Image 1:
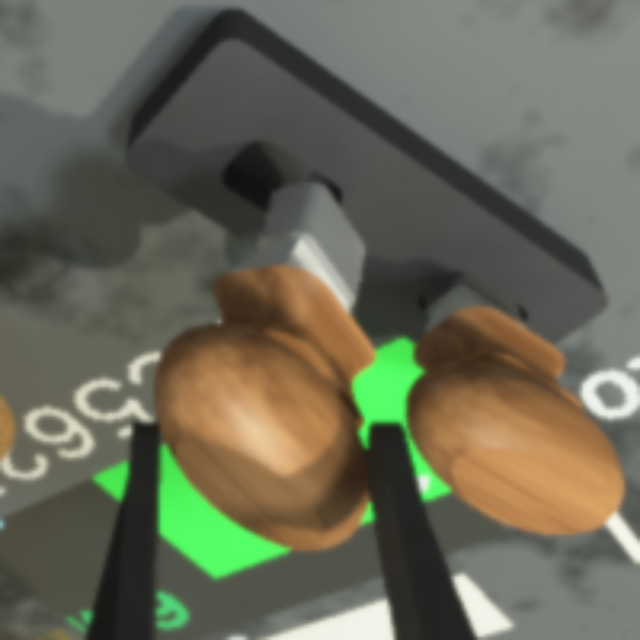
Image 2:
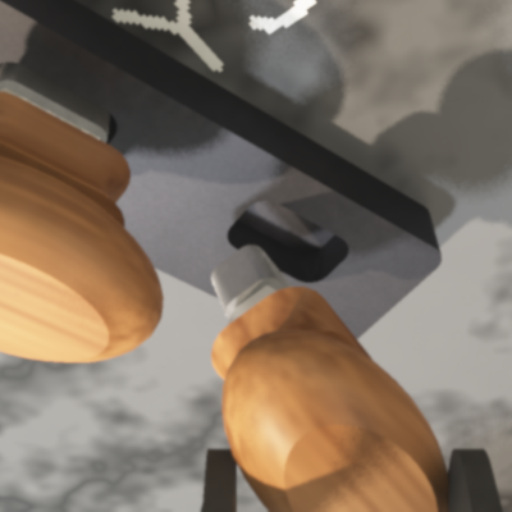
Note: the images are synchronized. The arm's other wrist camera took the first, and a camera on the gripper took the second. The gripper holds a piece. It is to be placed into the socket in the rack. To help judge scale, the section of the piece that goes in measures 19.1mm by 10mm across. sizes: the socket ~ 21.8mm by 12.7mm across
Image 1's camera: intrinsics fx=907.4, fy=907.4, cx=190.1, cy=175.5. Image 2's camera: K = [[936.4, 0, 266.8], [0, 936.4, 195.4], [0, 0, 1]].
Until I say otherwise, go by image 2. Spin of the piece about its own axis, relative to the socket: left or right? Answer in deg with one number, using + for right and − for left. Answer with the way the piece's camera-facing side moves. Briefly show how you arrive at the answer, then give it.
Across its leading end, its midline runs from (236, 306) to (281, 274)
Matched to the socket, that would run from (243, 312) to (273, 268)
So it's rolled about 23° right
Final answer: 23
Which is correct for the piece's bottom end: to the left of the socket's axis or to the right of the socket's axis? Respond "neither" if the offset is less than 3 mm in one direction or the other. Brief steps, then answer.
Leading end at (258, 290), socket at (288, 243)
Gap along the axis ≈ 10.8 mm
Pushed straight in, it lands at (256, 248)
Its miss has a component of 32.1 px left
Scale that way ≈ 5.56 px/mm
Offset = 32.1 / 5.56 = 5.8 mm
Final answer: left
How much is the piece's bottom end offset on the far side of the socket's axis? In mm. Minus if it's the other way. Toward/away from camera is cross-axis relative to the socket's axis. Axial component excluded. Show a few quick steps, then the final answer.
Image 2: leading end at (258, 290), socket at (288, 243)
Image 1: leading end at (319, 221), socket at (282, 187)
Let g be the gap along the axis, d the offset away from image 2's camera, and s the offset to the right in image 2
s ≈ -5.8 mm
In image 2 it looks 7.6 mm out along the axis: 0.67 g + 0.74 d + 0.02 s = 7.6
In image 1 it looks 6.2 mm out along the axis: 0.59 g - 0.81 d - 0.05 s = 6.2
Solving: g = 10.8 mm, d = 0.6 mm
Final answer: 0.6
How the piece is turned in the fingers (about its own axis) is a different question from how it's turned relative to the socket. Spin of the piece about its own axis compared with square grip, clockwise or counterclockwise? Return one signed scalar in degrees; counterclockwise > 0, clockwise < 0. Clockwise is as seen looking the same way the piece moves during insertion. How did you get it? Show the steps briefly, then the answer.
Across its leading end, its midline runs from (236, 306) to (281, 274)
Square in the fingers, that would run from (231, 294) to (285, 286)
So it's rolled about 33° counterclockwise
Final answer: 33
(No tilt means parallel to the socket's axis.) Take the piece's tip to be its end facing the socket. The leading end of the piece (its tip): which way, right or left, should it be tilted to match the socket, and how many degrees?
Right, 14°
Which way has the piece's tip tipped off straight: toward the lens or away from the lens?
Away from the lens, by 11°.
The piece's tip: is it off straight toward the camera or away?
Away, by 11°.
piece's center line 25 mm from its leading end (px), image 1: (290, 342)
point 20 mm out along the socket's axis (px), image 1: (287, 259)
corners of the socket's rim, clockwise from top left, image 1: (257, 132), (352, 194), (306, 237), (213, 179)
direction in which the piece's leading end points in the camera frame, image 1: [0.27, -0.71, 0.65]
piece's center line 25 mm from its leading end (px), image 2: (303, 379)
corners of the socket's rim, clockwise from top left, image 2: (260, 194), (357, 247), (314, 288), (218, 239)
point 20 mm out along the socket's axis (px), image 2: (295, 325)
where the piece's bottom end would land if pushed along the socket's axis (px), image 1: (315, 183)
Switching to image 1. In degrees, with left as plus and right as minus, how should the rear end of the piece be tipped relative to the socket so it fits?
-15°
